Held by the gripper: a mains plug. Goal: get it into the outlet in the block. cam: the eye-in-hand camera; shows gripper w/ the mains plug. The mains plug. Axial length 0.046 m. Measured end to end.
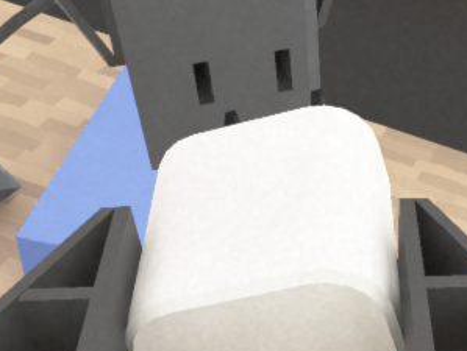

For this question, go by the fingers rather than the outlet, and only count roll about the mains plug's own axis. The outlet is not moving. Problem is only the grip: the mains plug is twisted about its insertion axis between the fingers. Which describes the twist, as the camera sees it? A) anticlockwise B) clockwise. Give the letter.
A
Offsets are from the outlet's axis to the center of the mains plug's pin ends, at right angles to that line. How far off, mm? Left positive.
-3 mm
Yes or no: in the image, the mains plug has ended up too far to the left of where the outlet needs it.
No
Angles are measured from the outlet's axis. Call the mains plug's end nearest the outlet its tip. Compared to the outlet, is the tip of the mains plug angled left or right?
Right.
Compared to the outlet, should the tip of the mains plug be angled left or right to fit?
Left.
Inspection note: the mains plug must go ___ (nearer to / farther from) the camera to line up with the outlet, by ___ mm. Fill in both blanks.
Farther from, 1 mm
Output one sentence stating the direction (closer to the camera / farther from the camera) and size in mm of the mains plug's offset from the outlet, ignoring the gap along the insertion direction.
The mains plug is 1 mm closer to the camera.
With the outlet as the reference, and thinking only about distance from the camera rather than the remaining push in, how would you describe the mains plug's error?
Closer to the camera than the target
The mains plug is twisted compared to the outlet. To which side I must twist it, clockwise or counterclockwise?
Clockwise
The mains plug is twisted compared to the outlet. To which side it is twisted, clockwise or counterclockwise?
Counterclockwise
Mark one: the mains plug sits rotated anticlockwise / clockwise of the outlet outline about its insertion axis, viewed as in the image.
anticlockwise
